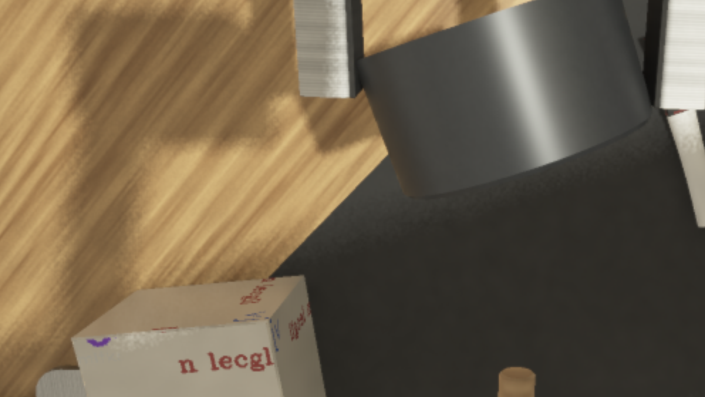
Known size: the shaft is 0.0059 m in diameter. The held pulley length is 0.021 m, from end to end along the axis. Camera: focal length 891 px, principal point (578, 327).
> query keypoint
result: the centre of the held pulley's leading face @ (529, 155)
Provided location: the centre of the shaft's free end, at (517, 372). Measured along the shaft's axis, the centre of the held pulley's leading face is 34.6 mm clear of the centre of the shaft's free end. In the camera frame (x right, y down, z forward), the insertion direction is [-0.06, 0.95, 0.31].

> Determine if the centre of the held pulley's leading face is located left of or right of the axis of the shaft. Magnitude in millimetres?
0 mm
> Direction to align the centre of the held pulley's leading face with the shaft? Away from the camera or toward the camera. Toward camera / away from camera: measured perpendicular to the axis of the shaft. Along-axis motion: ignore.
toward
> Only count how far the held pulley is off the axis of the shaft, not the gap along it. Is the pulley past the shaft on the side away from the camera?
Yes
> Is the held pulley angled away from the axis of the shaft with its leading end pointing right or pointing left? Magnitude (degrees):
right, 21 deg
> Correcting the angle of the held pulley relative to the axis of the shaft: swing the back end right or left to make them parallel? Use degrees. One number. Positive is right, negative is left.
21
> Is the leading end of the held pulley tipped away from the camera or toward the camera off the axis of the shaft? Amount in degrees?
away, 1 deg
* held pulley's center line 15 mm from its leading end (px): (496, 56)
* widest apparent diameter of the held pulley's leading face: 262 px
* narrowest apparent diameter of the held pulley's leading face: 36 px
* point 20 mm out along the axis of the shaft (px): (522, 252)
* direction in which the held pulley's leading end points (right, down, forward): [0.30, 0.90, 0.32]
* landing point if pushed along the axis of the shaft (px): (520, 367)
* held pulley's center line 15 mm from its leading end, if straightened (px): (533, 52)
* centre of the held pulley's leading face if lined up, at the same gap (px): (525, 156)
